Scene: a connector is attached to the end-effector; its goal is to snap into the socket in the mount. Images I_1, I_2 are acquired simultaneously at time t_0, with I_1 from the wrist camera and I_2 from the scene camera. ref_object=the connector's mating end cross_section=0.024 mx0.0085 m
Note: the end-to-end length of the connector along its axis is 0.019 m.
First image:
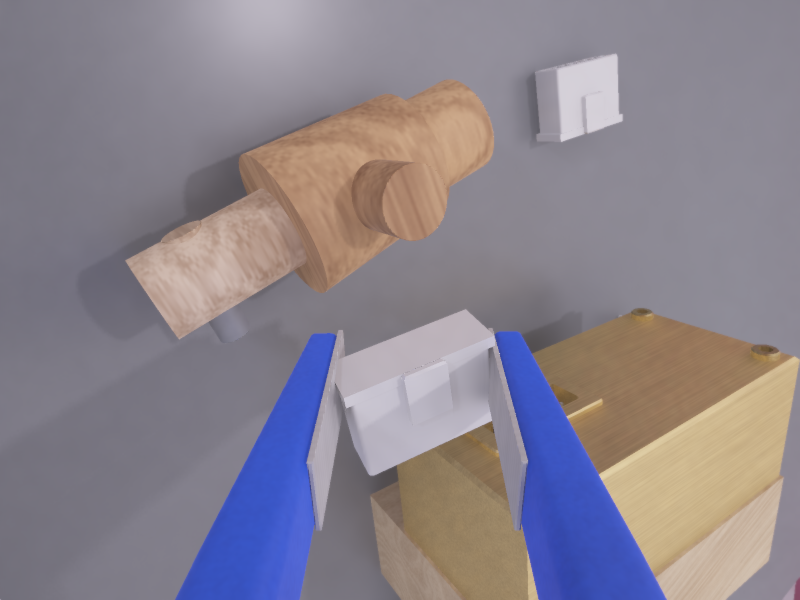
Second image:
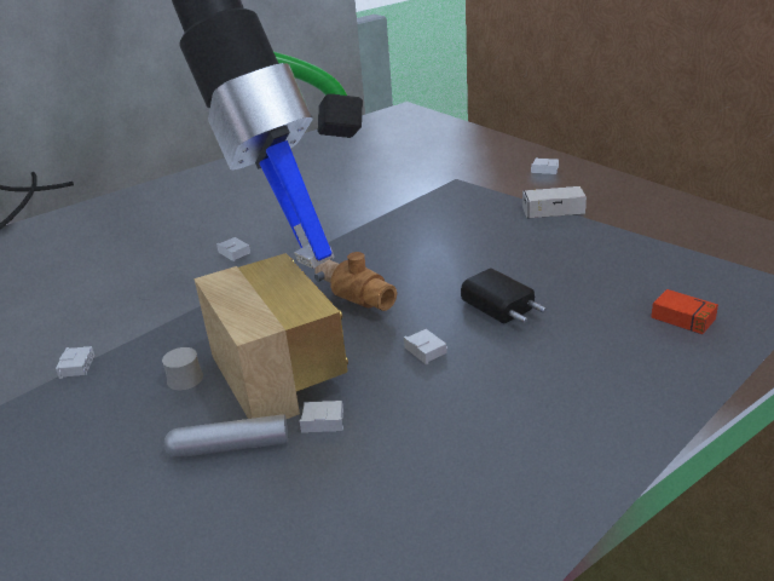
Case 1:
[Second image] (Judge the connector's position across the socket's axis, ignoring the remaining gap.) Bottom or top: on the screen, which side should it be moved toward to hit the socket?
bottom
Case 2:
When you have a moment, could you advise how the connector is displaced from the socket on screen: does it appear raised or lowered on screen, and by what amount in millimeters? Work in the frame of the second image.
Raised, 24.8 mm
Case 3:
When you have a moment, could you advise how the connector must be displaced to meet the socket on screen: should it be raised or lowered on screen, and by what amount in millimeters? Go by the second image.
Lowered, 24.8 mm
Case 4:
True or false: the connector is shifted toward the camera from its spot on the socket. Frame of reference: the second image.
False
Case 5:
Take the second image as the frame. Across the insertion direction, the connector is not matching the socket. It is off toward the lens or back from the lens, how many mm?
Back from the lens, 23.8 mm.
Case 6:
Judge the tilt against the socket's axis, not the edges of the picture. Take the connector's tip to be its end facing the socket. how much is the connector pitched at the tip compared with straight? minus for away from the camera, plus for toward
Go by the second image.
+3°
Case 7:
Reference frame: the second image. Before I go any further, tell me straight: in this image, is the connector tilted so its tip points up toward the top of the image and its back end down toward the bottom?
No
